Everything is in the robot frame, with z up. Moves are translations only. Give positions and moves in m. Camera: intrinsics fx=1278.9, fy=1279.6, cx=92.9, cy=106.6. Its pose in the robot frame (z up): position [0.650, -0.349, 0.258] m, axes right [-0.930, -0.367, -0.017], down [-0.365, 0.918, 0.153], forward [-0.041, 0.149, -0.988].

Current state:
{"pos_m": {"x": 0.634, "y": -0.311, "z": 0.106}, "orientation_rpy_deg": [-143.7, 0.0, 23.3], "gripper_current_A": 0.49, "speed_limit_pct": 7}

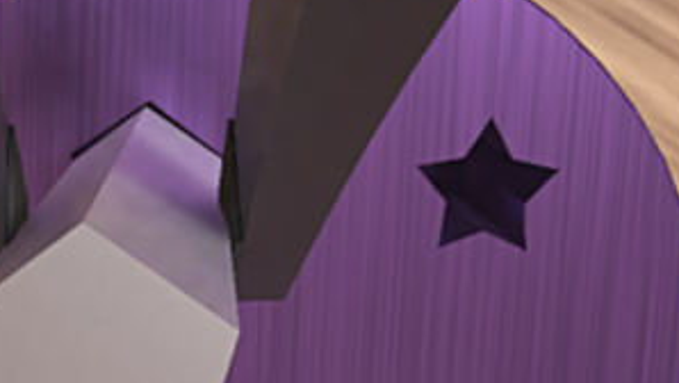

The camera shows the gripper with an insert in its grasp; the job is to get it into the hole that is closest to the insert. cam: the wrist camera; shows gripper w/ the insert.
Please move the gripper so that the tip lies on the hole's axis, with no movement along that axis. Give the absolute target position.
{"x": 0.634, "y": -0.311, "z": 0.106}
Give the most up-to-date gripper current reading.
0.49 A
